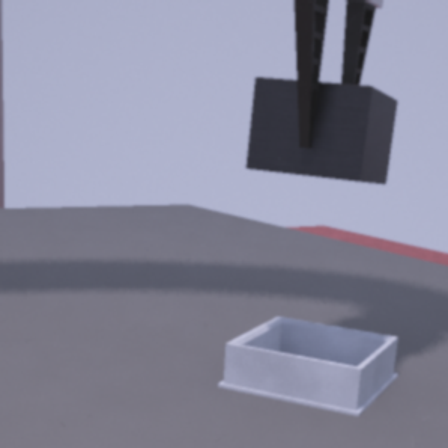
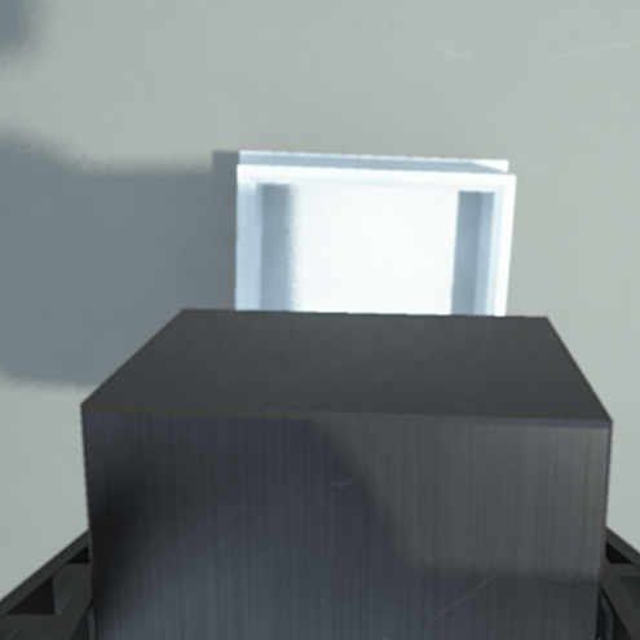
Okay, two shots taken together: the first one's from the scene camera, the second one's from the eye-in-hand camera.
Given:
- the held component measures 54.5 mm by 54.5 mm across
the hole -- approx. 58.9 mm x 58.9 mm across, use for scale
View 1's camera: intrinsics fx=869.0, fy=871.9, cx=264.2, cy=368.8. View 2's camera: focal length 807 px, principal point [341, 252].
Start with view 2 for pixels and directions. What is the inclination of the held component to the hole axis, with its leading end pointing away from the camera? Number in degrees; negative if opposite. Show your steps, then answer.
If it were straight, the held component would be seen about 27° from end-on
It's seen about 27° from end-on
Its tail end leans 27 - 27 = 0°
Final answer: 0

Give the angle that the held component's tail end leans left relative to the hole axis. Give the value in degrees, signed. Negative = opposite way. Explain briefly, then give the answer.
Leading end at [361, 479]
30 mm back along its center line: [346, 594]
If it were straight, that would be at [367, 596]
The difference has a component of 20.5 px left
At about 8.32 px/mm, that's 20.5 / 8.32 = 2.5 mm
Its tail end leans asin(2.5 / 30) = 5° that way, so its leading end points right
Final answer: +5

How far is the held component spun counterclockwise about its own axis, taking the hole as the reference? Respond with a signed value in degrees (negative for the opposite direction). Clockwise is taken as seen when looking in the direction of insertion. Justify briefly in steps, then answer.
Across its leading end, its midline runs from [194, 473] to [534, 486]
Matched to the hole, that would run from [194, 467] to [533, 492]
So it's rolled about 2° counterclockwise
Final answer: +2

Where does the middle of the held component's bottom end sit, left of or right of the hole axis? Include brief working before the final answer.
Leading end at [361, 479], hole at [370, 305]
Gap along the axis ≈ 78.9 mm
Pushed straight in, it lands at [353, 333]
Its miss has a component of 19.4 px left
Scale that way ≈ 3.97 px/mm
Offset = 19.4 / 3.97 = 4.9 mm
Final answer: left

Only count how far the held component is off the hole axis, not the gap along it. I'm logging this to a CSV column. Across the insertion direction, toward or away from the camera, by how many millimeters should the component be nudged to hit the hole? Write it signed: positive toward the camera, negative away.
7.0

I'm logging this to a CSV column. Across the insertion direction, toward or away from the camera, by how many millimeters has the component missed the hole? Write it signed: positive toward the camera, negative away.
-7.0
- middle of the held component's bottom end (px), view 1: [318, 177]
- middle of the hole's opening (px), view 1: [315, 340]
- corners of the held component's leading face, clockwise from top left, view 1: [247, 169], [284, 173], [384, 184], [359, 181]
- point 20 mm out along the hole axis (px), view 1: [319, 301]
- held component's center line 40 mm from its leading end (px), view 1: [329, 90]
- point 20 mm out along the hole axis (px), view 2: [373, 327]
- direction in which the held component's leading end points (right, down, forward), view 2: [0.08, -0.18, 0.98]
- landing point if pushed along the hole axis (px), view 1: [304, 336]

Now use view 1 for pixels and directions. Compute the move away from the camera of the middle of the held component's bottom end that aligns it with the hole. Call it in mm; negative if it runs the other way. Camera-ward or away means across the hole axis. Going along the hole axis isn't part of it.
-6.1

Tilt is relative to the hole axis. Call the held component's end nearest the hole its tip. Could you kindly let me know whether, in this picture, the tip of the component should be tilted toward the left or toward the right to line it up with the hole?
The tip should be tilted toward the right.

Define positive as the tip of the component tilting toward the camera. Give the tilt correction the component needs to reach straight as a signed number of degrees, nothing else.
-4

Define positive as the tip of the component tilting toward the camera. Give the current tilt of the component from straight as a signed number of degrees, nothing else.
4
